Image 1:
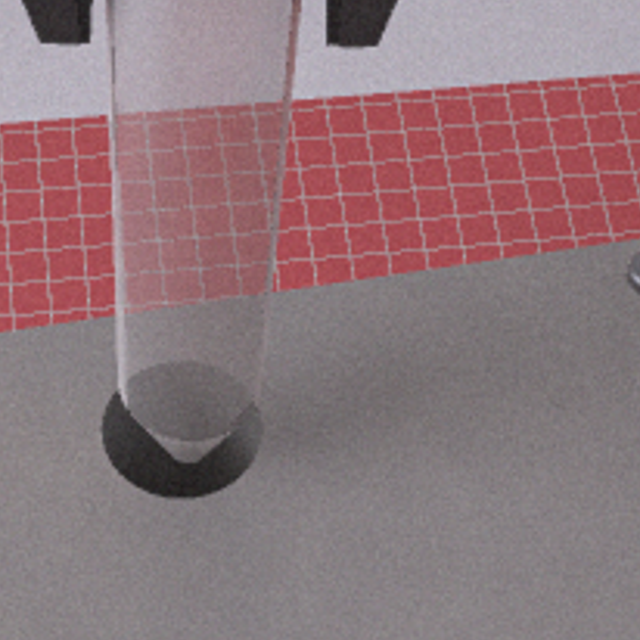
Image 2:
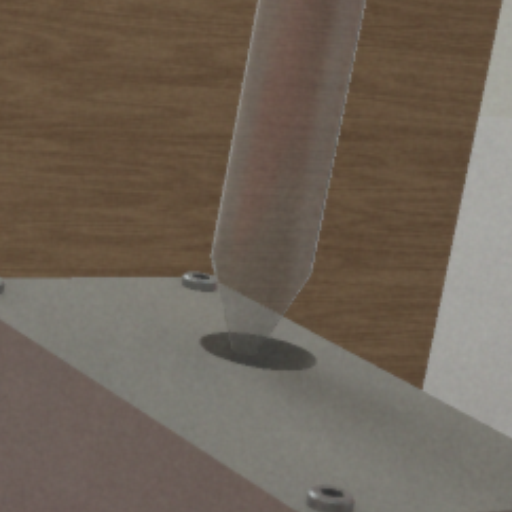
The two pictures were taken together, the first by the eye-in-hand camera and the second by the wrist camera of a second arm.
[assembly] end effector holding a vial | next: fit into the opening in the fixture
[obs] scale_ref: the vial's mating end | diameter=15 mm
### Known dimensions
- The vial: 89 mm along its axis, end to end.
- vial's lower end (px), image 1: (188, 448)
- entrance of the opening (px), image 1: (181, 428)
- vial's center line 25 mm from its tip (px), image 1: (192, 311)
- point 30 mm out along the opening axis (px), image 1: (178, 257)
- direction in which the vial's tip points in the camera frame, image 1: [-0.03, 0.38, 0.92]
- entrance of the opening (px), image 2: (258, 351)
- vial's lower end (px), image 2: (244, 350)
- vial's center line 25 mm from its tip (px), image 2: (275, 189)
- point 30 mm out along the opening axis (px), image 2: (293, 156)
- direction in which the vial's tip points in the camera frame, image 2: [-0.16, 0.94, 0.30]
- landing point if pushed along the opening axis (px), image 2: (244, 352)
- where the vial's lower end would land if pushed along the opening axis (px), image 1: (188, 449)
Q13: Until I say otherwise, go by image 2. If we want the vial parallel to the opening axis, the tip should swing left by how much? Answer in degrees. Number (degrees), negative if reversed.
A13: -0.7
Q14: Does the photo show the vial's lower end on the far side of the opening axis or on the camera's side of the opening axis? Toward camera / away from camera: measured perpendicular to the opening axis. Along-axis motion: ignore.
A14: camera's side
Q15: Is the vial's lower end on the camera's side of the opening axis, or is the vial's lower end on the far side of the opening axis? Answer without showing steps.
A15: camera's side
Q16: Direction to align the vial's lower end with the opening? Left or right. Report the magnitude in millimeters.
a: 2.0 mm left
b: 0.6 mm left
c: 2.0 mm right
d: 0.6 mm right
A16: c
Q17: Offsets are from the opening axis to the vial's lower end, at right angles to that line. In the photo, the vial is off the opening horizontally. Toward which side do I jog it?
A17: The right side
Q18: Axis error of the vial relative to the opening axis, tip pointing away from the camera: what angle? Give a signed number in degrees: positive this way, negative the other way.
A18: 1.3
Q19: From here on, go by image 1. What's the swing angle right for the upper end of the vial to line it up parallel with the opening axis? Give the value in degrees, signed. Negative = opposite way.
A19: -1.5
